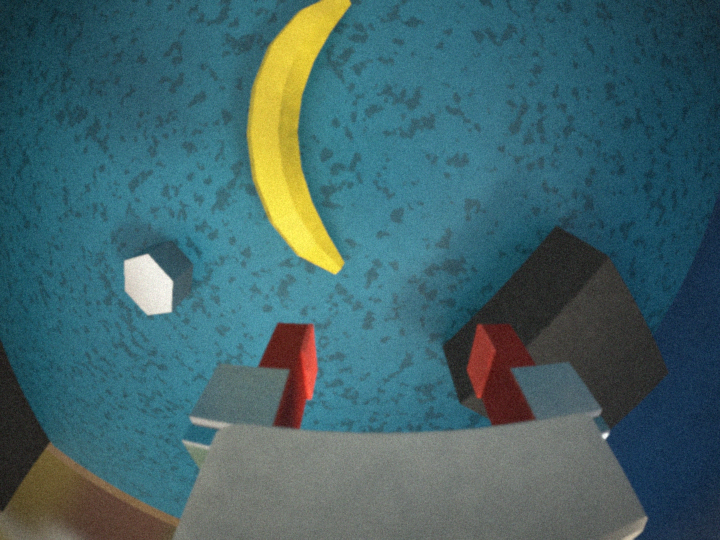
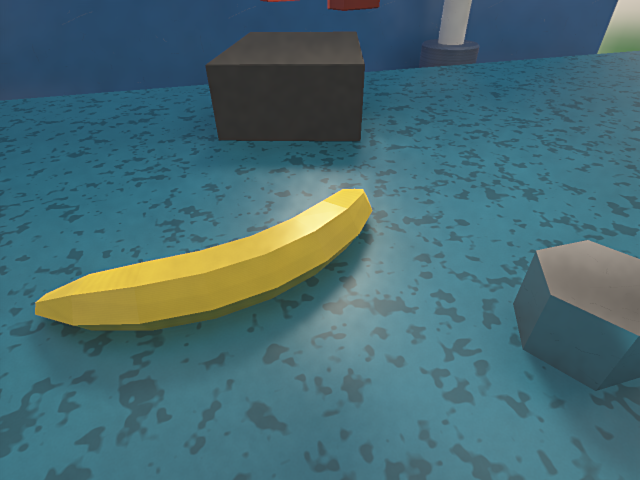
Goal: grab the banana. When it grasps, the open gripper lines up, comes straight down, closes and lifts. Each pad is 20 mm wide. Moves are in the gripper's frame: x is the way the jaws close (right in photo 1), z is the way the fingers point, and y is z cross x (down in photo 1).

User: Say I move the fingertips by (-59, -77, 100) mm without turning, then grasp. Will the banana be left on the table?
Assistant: No

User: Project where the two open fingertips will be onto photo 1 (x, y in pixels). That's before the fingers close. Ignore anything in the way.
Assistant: (241, 128) and (329, 122)

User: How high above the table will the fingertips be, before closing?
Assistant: 6 mm

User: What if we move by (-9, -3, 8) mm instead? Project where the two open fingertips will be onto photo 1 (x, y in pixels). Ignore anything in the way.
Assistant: (292, 326) and (442, 328)

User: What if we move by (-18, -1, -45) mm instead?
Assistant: (218, 447) and (447, 460)

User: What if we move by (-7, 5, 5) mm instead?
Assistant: (298, 349) and (447, 351)

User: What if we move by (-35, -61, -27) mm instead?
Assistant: (133, 182) and (378, 165)

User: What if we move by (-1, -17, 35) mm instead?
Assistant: (323, 263) and (453, 265)

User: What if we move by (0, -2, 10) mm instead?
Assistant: (319, 326) and (465, 326)

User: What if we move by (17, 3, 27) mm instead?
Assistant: (367, 315) and (490, 315)

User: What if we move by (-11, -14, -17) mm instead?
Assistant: (265, 341) and (460, 345)
